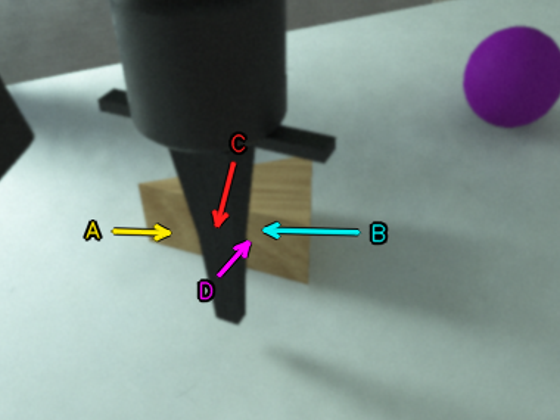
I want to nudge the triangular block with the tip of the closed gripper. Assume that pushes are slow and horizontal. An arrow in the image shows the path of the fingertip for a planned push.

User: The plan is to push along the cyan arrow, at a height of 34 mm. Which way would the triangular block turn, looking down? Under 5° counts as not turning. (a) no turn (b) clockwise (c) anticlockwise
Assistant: b

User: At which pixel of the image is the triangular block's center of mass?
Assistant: [254, 216]

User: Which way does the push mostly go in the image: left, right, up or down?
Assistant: left
